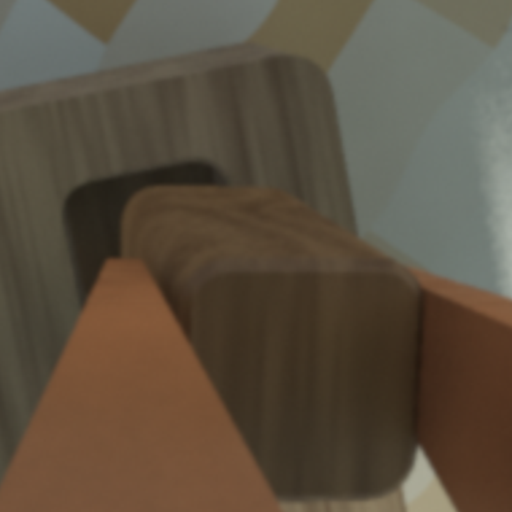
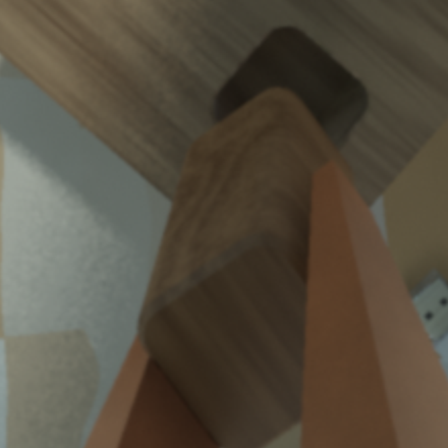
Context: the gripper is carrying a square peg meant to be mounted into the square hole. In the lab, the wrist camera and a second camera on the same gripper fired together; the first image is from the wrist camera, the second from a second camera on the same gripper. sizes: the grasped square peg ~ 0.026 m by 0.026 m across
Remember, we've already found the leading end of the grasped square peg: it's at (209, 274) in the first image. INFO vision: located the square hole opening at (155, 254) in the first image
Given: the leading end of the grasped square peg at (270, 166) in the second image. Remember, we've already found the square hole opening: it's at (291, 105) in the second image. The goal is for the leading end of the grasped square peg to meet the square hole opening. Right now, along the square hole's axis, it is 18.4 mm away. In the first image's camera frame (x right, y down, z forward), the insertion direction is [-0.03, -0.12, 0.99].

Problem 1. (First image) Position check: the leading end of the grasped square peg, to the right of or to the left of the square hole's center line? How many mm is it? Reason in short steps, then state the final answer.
Tip at (209, 274), square hole at (155, 254)
Gap along the axis ≈ 18.4 mm
Pushed straight in, it lands at (196, 247)
Its miss has a component of 41.1 px to the right
Scale that way ≈ 6.29 px/mm
Offset = 41.1 / 6.29 = 6.5 mm
Answer: Right, 6.5 mm
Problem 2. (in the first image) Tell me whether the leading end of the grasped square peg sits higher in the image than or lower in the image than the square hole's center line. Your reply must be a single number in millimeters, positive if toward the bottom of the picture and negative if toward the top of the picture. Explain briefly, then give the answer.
Tip at (209, 274), square hole at (155, 254)
Gap along the axis ≈ 18.4 mm
Pushed straight in, it lands at (196, 247)
Its miss has a component of 6.2 px toward the top of the picture
Scale that way ≈ 6.19 px/mm
Offset = 6.2 / 6.19 = 1.0 mm
Answer: -1.0
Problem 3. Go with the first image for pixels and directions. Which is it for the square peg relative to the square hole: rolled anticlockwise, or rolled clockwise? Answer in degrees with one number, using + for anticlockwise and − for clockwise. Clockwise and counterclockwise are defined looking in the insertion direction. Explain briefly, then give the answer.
Across its tip, its midline runs from (127, 274) to (289, 274)
Matched to the square hole, that would run from (129, 292) to (288, 257)
So it's rolled about 13° clockwise
Answer: -13
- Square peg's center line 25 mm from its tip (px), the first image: (247, 320)
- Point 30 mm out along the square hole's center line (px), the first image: (169, 302)
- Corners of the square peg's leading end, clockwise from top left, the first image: (129, 192), (292, 194), (286, 354), (125, 355)
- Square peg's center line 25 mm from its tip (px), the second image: (262, 242)
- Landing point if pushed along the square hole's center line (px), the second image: (269, 127)
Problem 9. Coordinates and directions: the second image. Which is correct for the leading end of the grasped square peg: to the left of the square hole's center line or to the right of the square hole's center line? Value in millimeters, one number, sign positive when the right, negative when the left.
-4.7
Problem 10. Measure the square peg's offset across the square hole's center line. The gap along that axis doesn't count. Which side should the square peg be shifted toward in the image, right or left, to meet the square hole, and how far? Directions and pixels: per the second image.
Right, 4.7 mm
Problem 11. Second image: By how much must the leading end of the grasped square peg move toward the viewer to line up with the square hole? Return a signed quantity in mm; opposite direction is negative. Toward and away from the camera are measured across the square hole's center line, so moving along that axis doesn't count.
+4.6
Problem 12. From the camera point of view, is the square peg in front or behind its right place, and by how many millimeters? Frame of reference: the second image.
Behind, 4.6 mm
